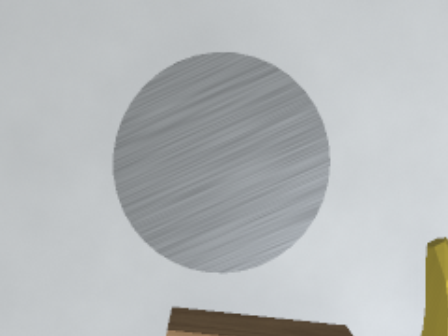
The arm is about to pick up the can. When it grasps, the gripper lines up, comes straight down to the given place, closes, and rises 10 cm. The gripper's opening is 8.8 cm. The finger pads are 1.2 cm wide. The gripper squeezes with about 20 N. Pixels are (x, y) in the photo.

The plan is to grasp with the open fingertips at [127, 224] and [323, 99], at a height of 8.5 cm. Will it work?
Yes.
